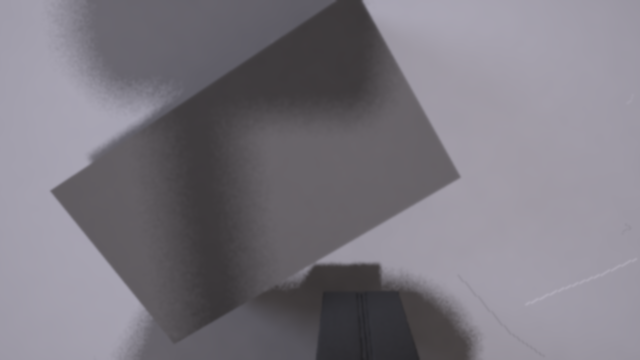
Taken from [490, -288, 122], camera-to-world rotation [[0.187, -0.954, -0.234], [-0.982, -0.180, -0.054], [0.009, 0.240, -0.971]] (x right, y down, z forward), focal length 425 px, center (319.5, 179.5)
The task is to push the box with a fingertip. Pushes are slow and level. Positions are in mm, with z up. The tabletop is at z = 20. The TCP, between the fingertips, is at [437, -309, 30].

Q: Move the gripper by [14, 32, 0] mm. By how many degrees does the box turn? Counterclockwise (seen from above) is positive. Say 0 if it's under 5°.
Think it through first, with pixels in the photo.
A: The push goes from [359, 310] to [234, 233].
In the photo, it goes mostly left.
The center of mass is at [263, 170].
The push's line passes below the center of mass.
Pushing left, below the center of mass, turns it clockwise.
Answer: -28
